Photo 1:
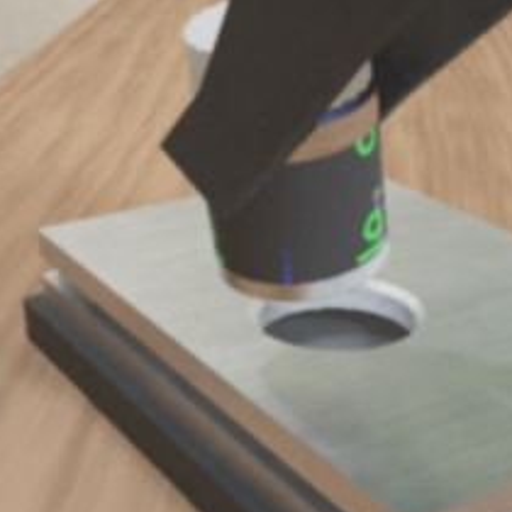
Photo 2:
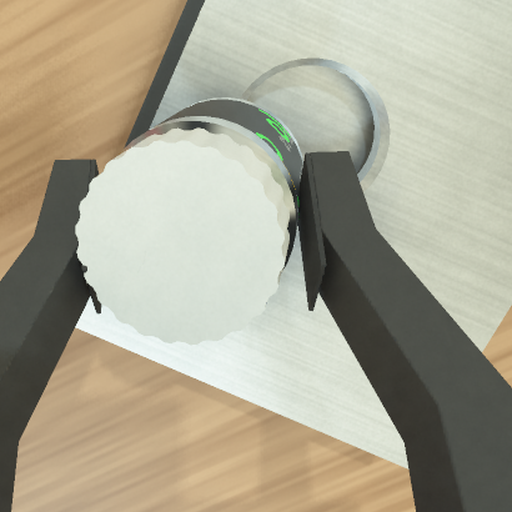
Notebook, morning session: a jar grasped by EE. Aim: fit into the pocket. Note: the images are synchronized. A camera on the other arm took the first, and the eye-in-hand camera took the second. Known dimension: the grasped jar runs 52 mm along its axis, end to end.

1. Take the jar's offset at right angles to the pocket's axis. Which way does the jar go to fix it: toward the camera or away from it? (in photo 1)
Away from the camera, 20.5 mm.
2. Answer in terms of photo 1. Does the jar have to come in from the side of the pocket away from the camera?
No
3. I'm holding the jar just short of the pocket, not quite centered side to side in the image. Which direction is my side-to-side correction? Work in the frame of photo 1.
Rightward.
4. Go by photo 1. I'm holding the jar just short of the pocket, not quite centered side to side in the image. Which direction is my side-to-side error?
Leftward.
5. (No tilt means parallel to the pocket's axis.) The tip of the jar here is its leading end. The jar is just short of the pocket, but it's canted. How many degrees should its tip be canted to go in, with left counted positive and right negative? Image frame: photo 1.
+6.1°
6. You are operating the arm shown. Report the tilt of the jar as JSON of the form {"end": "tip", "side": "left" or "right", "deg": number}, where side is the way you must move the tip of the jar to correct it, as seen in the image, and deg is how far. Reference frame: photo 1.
{"end": "tip", "side": "left", "deg": 6.1}
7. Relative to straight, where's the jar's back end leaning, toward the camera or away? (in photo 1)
It's leaning toward the camera.
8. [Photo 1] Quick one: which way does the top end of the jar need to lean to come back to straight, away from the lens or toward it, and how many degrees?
Away from the lens, 9.4°
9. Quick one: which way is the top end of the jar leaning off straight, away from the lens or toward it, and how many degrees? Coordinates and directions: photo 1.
Toward the lens, 9.4°
